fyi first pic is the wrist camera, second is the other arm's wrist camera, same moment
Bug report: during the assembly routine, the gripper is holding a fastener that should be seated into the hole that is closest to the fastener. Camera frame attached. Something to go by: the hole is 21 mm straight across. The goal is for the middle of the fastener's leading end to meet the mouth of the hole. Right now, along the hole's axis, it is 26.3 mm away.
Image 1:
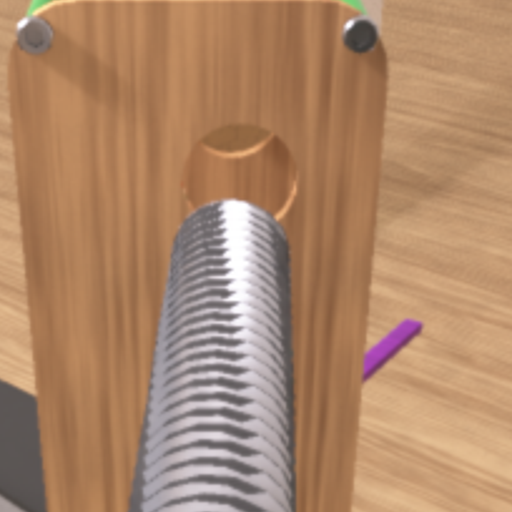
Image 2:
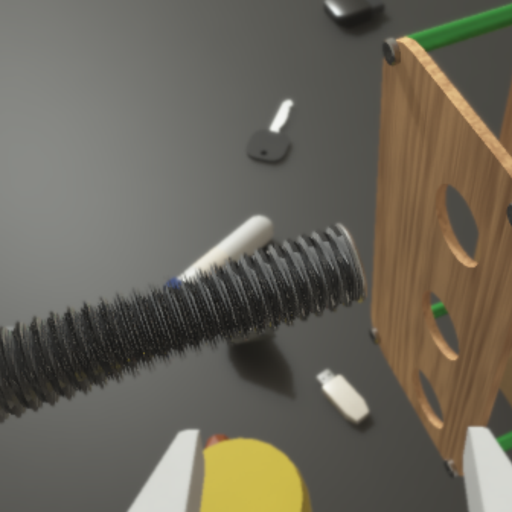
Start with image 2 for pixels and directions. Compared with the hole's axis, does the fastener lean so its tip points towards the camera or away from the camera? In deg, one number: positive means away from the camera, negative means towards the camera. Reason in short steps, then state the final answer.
If it were straight, the fastener would be seen about 75° from end-on
It's seen about 77° from end-on
Its rear end leans 77 - 75 = 2° away from the camera, so its tip points towards the camera
=> -2

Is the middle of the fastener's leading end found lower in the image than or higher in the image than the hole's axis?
Higher

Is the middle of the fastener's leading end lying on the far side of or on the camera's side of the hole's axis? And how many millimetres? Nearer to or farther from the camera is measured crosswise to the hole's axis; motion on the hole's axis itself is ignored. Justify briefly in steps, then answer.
Image 2: tip at (352, 262), hole at (457, 225)
Image 1: tip at (230, 253), hole at (239, 180)
Let g be the gap along the axis, d the offset away from image 2's camera, and s the offset downward in image 2
s ≈ -0.7 mm
In image 2 it looks 25.5 mm out along the axis: 0.92 g + 0.39 d = 25.5
In image 1 it looks -2.7 mm across the axis (right is positive): -0.64 d + 0.77 s = -2.7
Solving: g = 26.3 mm, d = 3.4 mm
=> Far side, 3.4 mm

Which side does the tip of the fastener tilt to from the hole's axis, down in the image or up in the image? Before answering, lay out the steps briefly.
Tip at (352, 262)
50 mm back along its center line: (140, 330)
If it were straight, that would be at (143, 341)
The difference has a component of 11.6 px up in the image
At about 4.59 px/mm, that's 11.6 / 4.59 = 2.5 mm
Its rear end leans asin(2.5 / 50) = 3° that way, so its tip points down in the image
=> Down
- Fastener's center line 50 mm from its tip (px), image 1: (219, 410)
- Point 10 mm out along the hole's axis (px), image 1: (241, 201)
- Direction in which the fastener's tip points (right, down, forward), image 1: [0.04, -0.58, 0.81]
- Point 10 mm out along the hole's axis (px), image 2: (420, 240)
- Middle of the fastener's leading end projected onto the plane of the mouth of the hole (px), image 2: (451, 224)
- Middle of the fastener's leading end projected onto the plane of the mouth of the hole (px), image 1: (226, 193)

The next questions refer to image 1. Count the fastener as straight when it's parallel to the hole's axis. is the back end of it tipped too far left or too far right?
left

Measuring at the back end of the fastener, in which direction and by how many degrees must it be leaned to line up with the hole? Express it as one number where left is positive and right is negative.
-3°
